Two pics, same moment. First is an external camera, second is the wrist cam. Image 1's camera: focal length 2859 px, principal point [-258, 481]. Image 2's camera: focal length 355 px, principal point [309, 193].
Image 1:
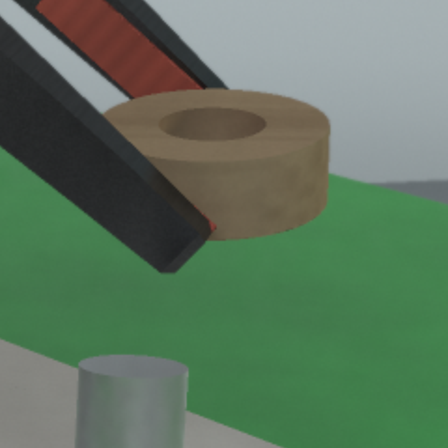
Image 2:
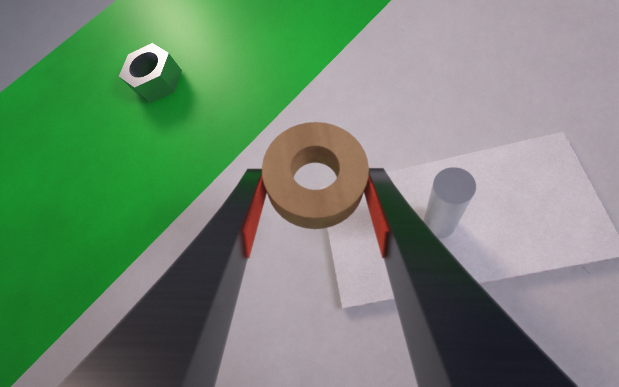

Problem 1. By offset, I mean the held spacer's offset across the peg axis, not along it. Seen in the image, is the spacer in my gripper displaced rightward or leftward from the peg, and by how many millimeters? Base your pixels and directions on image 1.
Rightward, 7.5 mm
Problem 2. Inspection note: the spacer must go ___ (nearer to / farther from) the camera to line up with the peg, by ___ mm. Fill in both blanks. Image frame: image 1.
Nearer to, 37.7 mm
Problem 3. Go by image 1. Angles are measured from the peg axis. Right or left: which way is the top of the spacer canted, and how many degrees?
Left, 2 degrees
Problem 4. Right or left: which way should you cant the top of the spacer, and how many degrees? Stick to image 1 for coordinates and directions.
Right, 2 degrees
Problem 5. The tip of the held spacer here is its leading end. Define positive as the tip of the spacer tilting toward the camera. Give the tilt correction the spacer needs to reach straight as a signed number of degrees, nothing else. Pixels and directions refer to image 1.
11
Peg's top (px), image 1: [133, 366]
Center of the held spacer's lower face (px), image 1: [210, 201]
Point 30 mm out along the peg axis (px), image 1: [148, 84]
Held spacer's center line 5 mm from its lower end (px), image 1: [211, 161]
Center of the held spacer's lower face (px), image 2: [315, 182]
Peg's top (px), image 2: [454, 185]
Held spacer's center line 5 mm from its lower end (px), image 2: [315, 174]
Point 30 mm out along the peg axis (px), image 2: [476, 128]
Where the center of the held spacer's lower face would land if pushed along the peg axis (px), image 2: [322, 198]
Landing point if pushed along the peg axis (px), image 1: [204, 303]
